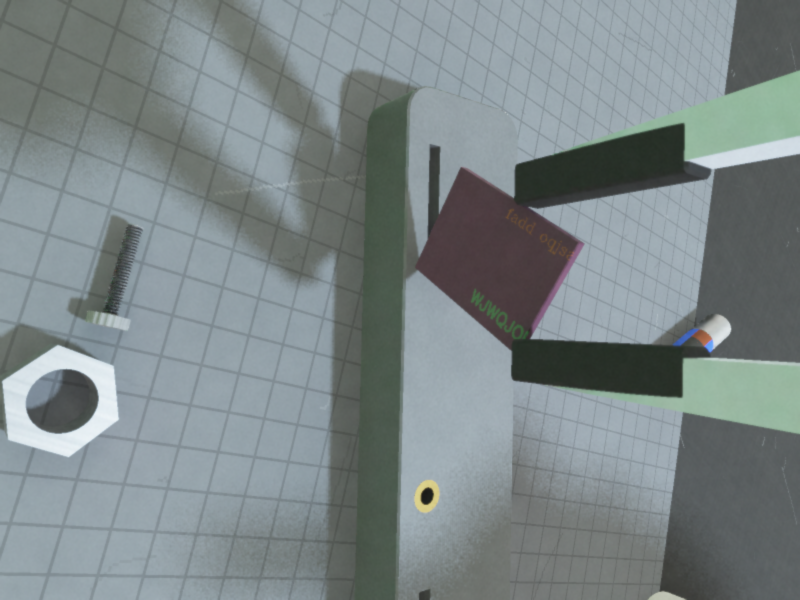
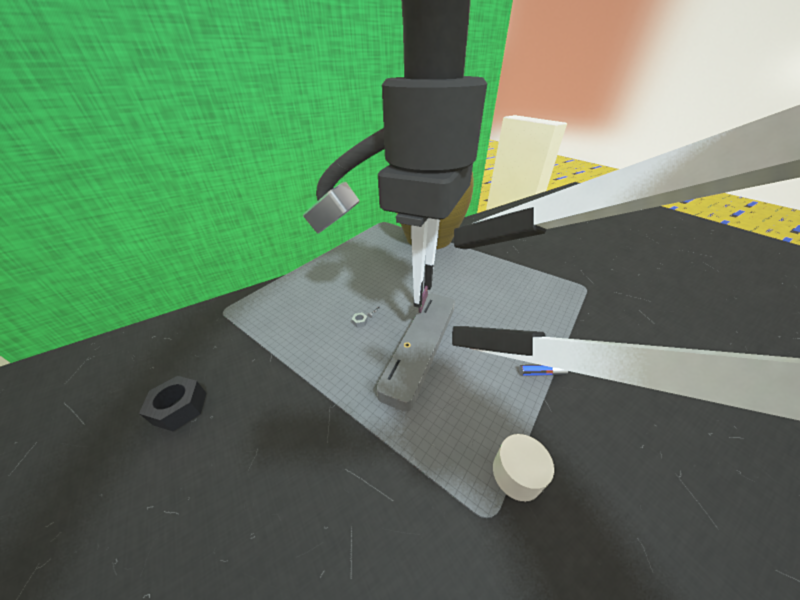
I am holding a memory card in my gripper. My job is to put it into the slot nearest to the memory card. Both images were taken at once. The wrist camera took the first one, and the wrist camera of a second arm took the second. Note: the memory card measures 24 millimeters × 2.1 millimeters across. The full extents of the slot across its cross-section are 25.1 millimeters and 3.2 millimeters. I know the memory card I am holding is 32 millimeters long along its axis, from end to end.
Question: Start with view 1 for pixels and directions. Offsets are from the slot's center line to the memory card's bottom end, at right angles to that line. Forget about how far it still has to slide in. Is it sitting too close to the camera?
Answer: Yes
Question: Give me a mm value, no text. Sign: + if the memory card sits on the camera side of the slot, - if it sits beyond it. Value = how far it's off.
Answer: 5
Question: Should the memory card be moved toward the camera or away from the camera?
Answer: away from the camera
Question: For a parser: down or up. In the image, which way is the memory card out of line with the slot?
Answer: down
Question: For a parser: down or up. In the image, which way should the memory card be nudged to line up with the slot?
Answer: up
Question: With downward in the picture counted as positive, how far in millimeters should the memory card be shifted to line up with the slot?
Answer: -4 mm
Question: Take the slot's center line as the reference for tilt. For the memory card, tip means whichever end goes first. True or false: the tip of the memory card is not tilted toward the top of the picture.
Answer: False
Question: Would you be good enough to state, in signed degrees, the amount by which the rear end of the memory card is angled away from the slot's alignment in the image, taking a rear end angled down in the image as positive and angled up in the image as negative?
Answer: +35°
